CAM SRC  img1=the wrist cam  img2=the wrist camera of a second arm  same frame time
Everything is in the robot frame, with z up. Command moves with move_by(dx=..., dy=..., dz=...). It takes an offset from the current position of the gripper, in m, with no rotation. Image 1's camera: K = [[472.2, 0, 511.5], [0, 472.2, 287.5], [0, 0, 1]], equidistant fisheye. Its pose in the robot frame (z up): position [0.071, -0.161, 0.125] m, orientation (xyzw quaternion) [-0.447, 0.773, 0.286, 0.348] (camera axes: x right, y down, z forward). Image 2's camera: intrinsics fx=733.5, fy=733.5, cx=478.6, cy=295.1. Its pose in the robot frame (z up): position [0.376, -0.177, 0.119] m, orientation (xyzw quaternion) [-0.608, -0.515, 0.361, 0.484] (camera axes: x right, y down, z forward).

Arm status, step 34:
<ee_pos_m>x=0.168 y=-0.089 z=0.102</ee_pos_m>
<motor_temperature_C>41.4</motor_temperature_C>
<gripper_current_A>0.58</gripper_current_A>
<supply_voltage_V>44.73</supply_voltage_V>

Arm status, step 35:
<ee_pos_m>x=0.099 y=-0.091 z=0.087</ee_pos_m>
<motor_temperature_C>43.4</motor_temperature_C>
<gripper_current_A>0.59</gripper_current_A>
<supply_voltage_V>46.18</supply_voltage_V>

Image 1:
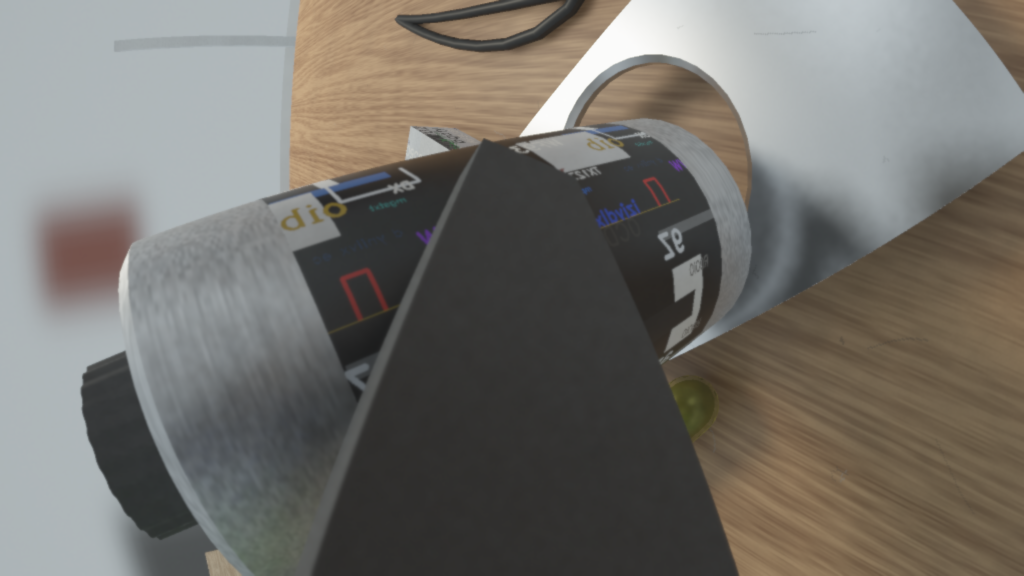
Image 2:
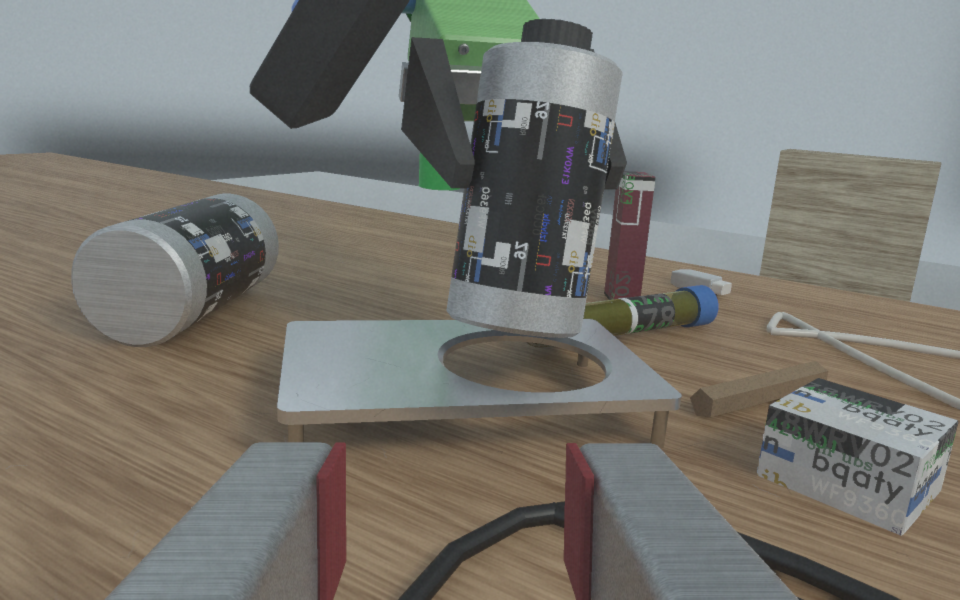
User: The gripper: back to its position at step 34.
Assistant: move_by(dx=0.069, dy=0.002, dz=0.015)

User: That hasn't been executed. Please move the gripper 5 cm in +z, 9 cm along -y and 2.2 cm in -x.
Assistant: move_by(dx=-0.022, dy=-0.090, dz=0.050)

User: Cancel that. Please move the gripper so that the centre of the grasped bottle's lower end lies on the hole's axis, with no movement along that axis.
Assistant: move_by(dx=0.018, dy=0.001, dz=0.000)

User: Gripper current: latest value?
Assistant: 0.59 A
